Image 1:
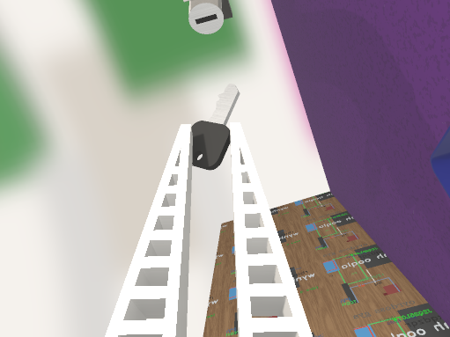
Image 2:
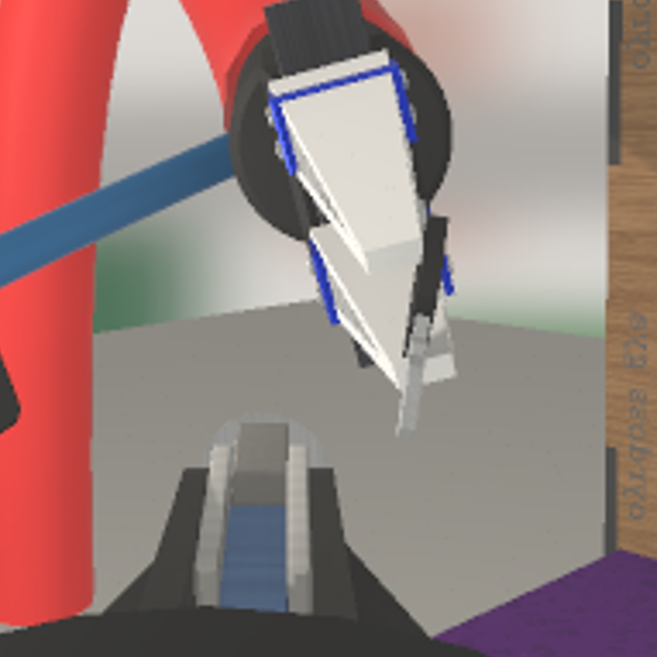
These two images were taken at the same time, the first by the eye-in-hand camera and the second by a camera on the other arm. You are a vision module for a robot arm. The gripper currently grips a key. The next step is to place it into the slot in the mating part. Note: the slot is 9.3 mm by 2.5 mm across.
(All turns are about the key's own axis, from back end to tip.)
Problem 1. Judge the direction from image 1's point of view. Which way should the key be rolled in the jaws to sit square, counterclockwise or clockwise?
clockwise
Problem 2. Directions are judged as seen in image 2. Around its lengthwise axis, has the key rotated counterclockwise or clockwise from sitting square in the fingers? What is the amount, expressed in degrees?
clockwise, 25.8 deg
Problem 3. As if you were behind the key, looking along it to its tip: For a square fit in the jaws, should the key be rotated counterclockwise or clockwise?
clockwise
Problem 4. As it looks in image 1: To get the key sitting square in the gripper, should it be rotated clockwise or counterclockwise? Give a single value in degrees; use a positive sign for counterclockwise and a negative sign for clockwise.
-25.8
